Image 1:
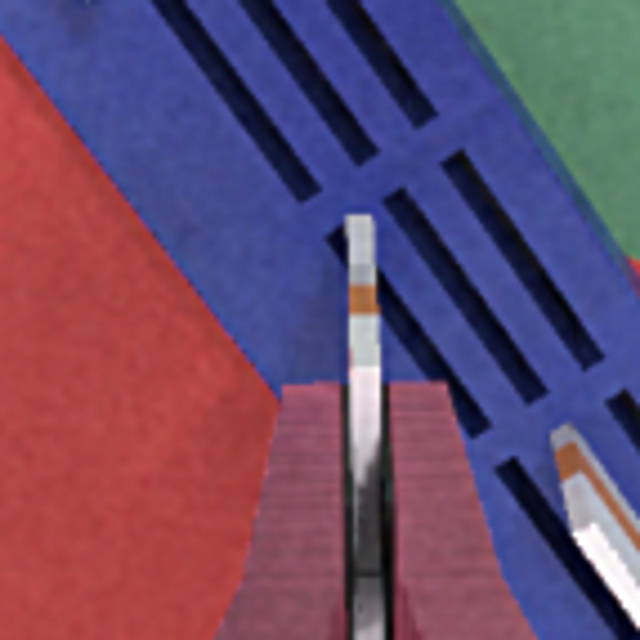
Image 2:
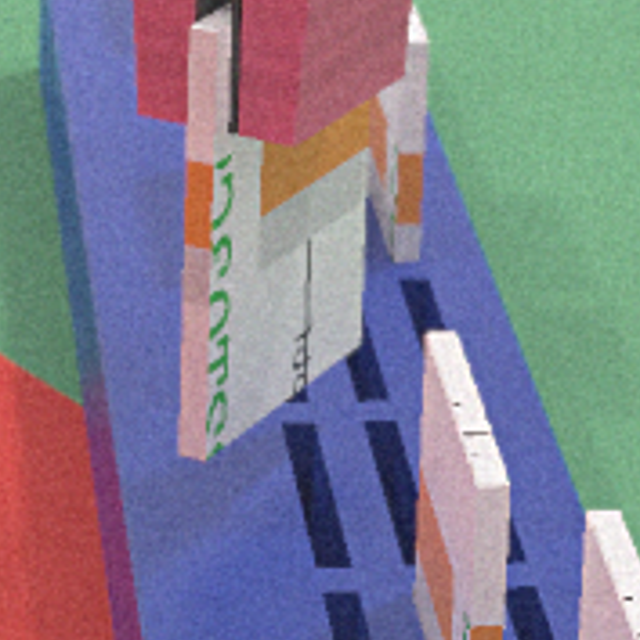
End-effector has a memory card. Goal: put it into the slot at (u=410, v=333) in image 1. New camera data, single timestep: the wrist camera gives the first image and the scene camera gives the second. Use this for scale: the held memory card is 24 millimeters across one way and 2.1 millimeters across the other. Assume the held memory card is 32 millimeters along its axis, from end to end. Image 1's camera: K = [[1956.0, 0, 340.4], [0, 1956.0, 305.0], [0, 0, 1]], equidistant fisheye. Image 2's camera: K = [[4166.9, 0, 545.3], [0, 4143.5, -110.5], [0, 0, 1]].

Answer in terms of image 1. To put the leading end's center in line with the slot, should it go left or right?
right
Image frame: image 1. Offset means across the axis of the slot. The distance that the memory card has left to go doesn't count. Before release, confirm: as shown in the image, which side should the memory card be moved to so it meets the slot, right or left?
Right
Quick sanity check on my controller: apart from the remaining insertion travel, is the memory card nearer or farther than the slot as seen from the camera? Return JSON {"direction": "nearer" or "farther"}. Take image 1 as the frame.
{"direction": "nearer"}
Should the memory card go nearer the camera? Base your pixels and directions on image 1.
No
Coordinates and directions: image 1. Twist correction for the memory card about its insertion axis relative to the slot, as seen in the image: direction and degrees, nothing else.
counterclockwise 33.3°
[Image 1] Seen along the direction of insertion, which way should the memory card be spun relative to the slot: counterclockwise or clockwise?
It should be spun counterclockwise.
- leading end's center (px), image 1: (361, 343)
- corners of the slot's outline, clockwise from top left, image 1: (322, 237), (346, 222), (494, 426), (471, 440)
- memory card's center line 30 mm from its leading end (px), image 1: (367, 506)
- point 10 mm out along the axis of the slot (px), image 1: (414, 379)
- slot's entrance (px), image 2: (315, 492)
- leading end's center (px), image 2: (272, 400)
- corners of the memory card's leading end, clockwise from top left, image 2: (178, 457), (335, 340), (360, 346), (205, 463)
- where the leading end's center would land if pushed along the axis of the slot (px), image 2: (270, 471)
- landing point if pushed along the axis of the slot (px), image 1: (360, 318)
